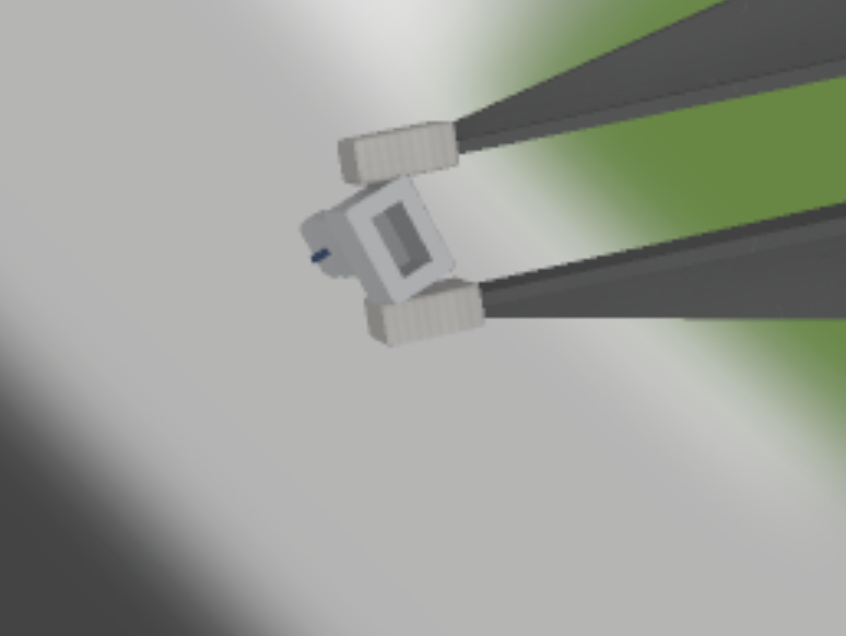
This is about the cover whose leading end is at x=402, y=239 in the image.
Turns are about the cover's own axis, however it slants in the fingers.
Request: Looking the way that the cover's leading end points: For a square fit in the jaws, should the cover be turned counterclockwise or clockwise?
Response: Counterclockwise
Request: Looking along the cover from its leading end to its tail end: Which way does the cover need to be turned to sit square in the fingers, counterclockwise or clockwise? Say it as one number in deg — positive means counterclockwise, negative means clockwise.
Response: -18.3
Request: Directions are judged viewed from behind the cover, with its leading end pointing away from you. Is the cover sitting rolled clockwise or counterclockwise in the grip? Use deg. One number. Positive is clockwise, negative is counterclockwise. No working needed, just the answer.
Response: 18.3
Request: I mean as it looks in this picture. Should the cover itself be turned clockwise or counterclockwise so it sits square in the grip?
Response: Clockwise
